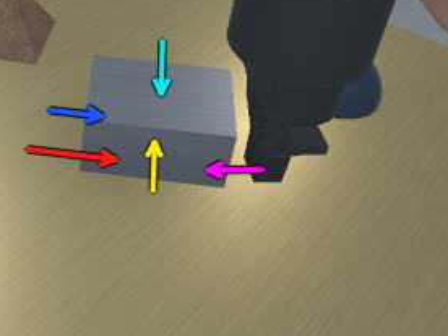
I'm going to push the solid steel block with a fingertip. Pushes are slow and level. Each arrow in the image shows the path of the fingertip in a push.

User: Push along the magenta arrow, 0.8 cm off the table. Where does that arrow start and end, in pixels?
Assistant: From (262, 169) to (208, 170)

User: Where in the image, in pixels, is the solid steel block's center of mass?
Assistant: (156, 119)

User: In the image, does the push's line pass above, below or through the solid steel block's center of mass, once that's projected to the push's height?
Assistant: Below it

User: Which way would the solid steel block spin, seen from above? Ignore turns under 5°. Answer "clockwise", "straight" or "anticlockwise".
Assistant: clockwise
